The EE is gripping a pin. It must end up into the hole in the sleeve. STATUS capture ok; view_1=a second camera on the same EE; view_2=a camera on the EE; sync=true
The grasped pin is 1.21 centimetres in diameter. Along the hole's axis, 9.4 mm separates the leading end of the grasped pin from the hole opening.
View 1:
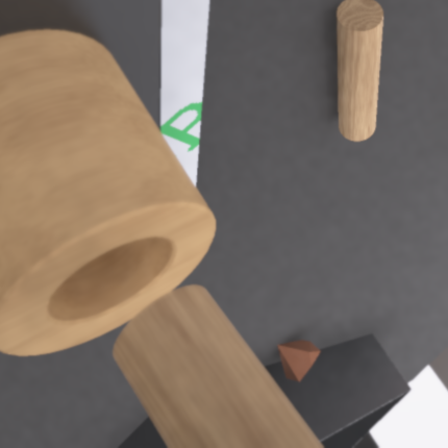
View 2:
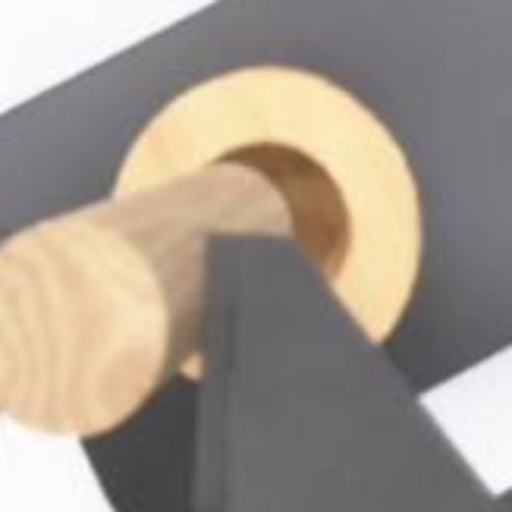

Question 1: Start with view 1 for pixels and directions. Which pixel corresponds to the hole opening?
x=115, y=281

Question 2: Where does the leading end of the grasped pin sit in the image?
x=162, y=324

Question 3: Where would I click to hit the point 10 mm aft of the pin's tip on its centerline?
x=206, y=389

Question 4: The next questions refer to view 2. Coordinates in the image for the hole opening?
x=264, y=231

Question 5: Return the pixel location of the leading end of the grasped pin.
x=223, y=235

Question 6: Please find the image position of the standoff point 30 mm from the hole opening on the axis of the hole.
x=258, y=267

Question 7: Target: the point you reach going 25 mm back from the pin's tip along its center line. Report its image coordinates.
x=166, y=269

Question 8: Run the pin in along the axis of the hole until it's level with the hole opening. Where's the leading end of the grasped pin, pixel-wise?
x=227, y=226

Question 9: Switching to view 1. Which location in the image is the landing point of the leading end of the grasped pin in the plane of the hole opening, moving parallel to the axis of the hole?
x=129, y=263

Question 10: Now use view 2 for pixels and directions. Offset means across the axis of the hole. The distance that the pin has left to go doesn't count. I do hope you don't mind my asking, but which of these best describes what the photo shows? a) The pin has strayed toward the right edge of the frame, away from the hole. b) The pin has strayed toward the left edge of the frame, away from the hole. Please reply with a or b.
b

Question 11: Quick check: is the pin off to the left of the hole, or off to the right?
It's off to the left.

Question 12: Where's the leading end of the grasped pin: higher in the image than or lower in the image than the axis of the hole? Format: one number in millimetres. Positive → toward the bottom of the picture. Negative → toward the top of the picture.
-0.4

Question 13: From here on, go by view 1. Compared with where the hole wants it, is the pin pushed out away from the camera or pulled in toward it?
Pulled in
